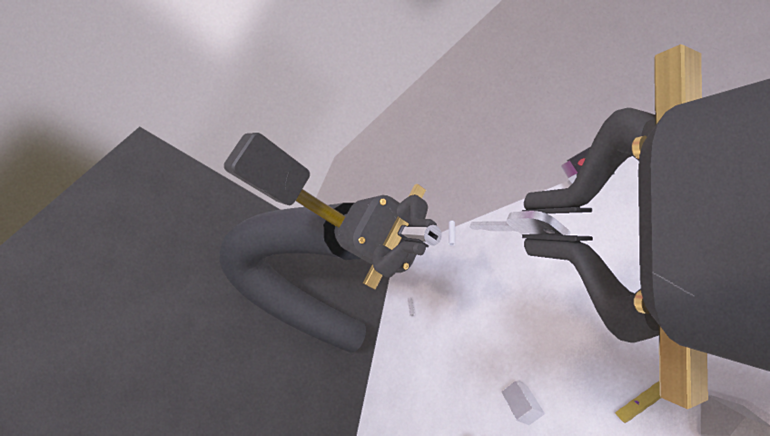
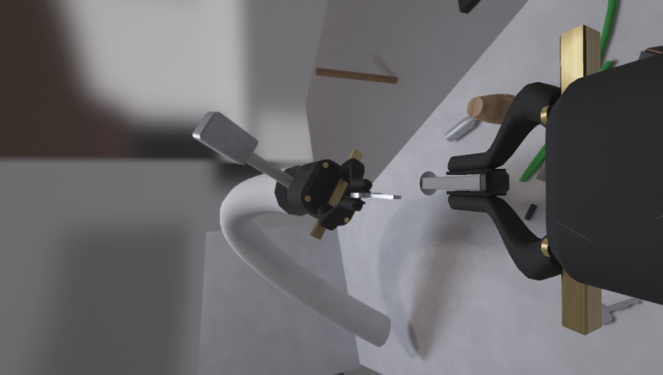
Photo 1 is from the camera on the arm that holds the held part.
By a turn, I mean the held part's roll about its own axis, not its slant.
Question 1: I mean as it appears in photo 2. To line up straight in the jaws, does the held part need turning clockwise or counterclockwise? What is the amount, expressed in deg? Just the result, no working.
29 deg clockwise
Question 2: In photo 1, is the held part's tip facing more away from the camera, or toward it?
away
